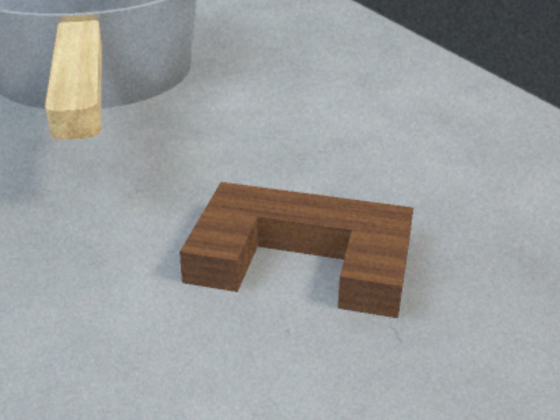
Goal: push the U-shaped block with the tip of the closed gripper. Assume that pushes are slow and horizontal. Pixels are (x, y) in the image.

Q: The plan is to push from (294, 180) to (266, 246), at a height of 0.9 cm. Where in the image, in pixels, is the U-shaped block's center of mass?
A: (303, 238)

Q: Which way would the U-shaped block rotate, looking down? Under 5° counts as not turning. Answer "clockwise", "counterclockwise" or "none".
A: counterclockwise
